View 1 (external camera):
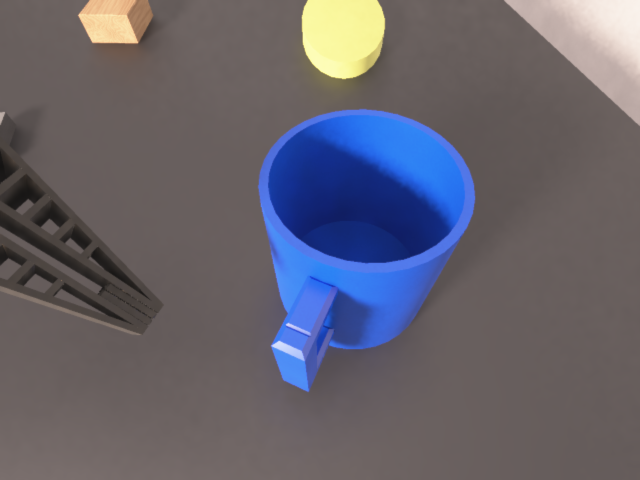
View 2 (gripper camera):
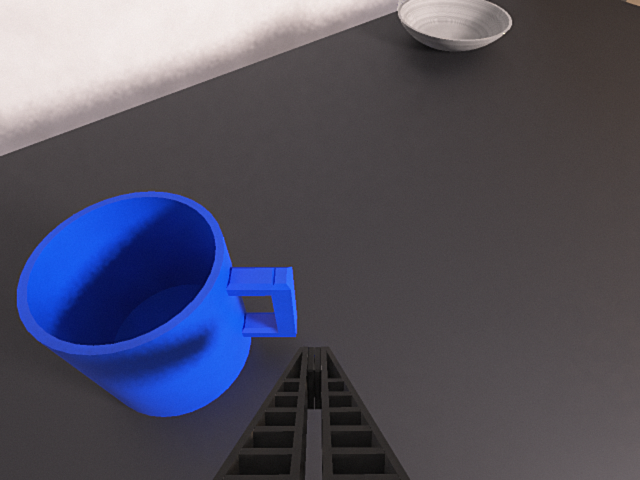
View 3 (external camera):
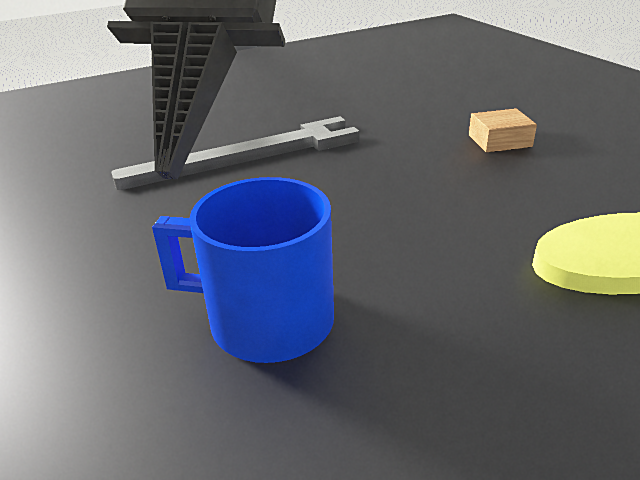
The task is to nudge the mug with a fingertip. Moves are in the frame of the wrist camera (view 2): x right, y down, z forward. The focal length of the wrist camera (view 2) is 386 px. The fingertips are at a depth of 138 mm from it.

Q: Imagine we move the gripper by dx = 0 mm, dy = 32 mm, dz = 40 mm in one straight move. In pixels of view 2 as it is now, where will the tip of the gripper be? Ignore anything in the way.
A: [315, 405]

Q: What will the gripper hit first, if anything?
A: Nothing

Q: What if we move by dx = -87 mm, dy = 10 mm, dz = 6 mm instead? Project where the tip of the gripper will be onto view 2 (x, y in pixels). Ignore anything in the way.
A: [79, 387]

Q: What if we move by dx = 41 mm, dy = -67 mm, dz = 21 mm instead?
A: [415, 185]

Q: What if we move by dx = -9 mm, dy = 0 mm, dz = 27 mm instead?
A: [293, 344]

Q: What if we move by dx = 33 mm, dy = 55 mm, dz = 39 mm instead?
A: [388, 457]

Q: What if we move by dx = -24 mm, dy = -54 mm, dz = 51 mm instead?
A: [267, 219]

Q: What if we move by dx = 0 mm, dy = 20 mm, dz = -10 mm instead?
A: [314, 434]

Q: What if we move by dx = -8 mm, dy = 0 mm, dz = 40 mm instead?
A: [298, 336]

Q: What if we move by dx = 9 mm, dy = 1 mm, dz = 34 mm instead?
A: [335, 341]
